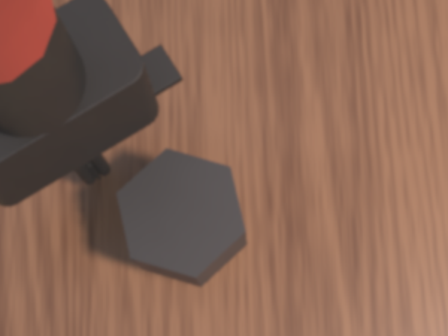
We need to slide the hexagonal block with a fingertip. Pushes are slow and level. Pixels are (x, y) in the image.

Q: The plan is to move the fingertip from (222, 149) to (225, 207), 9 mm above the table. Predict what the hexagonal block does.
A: It slides, and turns clockwise by about 30° (seen from above).
